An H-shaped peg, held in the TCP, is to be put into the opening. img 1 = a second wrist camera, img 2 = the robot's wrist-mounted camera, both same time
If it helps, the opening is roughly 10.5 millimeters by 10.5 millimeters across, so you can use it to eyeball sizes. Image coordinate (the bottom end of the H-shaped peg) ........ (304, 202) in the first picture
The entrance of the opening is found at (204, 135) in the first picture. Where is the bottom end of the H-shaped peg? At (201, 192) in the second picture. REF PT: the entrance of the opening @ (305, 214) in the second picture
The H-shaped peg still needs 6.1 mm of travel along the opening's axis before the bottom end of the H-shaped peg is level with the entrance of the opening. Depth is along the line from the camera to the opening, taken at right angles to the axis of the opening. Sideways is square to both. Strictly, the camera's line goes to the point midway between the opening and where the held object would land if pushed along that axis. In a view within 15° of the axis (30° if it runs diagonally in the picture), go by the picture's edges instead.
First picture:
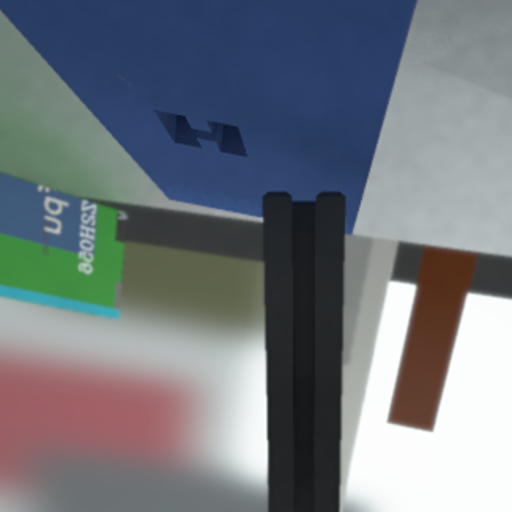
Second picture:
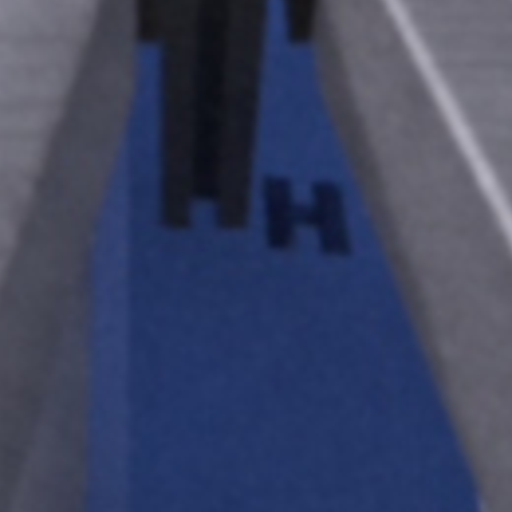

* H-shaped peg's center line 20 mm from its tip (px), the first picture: (304, 362)
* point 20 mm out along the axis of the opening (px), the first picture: (186, 296)
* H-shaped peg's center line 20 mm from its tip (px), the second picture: (206, 86)
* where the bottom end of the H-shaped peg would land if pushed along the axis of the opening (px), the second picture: (191, 222)
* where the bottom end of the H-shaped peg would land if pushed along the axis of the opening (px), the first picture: (312, 149)
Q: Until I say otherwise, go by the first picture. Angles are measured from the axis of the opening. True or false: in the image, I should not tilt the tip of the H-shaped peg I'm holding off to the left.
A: True
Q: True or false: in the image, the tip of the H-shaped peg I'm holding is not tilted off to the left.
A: False
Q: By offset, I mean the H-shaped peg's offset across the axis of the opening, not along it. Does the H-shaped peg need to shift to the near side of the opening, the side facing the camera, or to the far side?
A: far
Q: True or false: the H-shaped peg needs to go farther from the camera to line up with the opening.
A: True
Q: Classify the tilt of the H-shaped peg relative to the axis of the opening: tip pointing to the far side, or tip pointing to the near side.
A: far side
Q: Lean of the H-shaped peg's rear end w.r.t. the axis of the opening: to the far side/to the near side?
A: near side
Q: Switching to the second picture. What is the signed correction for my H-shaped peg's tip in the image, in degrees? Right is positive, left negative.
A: -9°
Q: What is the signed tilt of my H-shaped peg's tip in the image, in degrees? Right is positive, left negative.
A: 9°
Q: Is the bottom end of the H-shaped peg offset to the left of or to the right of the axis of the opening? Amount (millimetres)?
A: 12 mm left
